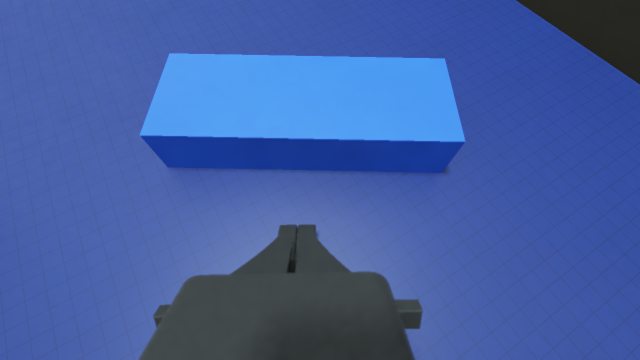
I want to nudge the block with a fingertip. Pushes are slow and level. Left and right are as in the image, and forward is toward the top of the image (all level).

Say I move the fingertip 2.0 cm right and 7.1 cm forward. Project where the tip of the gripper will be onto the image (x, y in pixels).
(332, 126)

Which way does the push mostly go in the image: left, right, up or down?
up

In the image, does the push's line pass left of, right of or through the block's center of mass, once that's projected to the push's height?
Right of it

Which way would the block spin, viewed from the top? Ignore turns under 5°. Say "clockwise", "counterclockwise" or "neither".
counterclockwise
